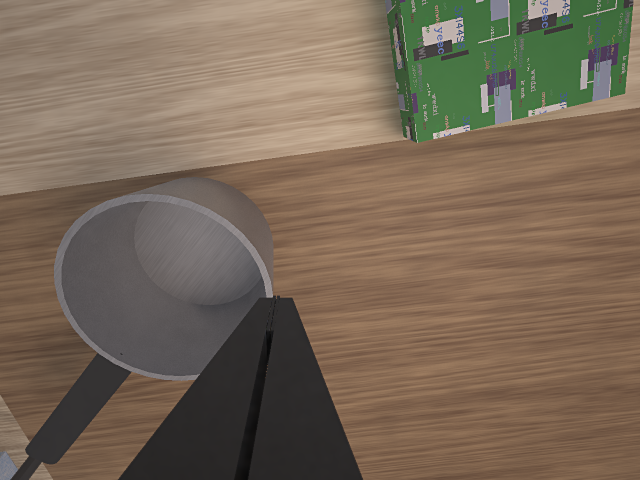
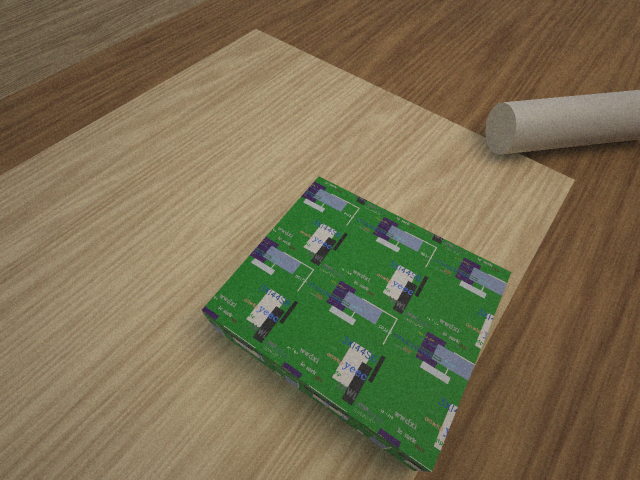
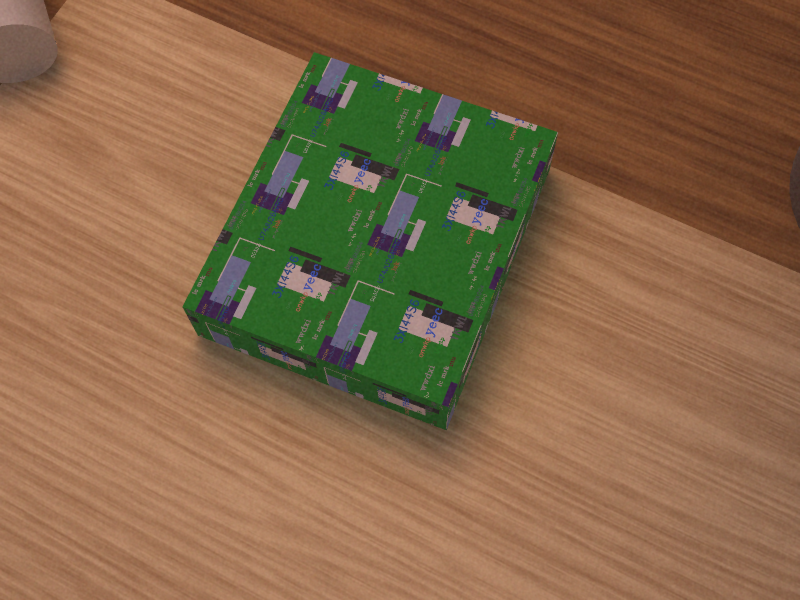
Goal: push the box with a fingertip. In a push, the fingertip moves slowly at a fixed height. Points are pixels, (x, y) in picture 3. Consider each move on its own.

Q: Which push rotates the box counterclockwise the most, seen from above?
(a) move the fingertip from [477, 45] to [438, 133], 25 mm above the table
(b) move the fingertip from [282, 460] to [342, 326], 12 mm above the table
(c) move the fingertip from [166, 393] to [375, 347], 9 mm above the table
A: (c)
